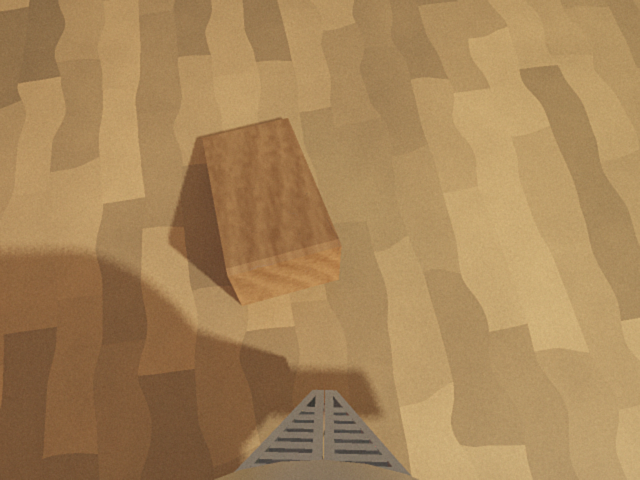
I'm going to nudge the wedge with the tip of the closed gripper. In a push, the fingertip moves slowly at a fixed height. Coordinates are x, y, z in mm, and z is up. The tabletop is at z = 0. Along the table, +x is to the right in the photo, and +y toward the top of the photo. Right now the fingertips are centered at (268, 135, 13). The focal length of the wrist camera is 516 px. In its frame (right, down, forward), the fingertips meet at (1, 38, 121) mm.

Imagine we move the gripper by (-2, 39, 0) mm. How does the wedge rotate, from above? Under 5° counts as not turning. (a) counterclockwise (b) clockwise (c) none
a
